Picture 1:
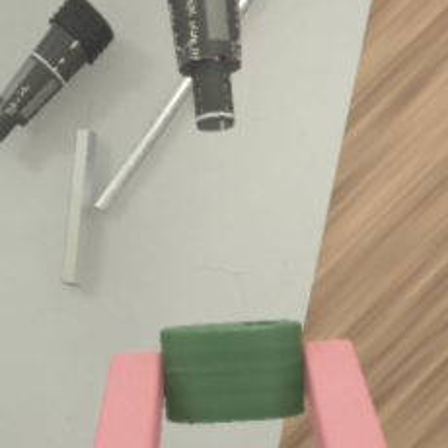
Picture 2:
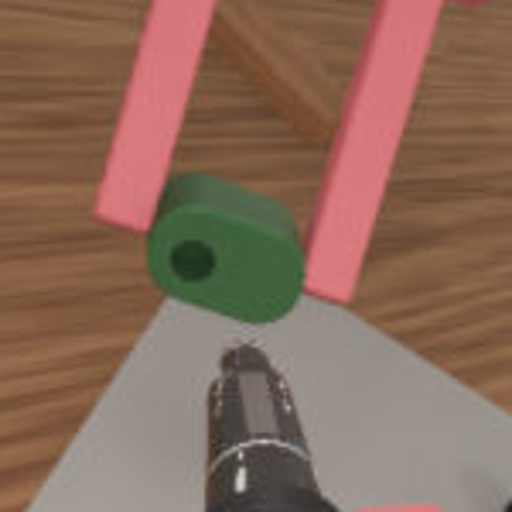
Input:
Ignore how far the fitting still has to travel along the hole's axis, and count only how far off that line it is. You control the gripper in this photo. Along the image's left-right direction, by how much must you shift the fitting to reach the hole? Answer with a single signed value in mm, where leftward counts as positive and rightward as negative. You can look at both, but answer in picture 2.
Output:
+8.0 mm
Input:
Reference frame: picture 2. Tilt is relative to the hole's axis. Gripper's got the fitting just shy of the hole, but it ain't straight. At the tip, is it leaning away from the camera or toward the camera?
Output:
Toward
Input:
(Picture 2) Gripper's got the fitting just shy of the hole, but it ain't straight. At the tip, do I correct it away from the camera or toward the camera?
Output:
Away
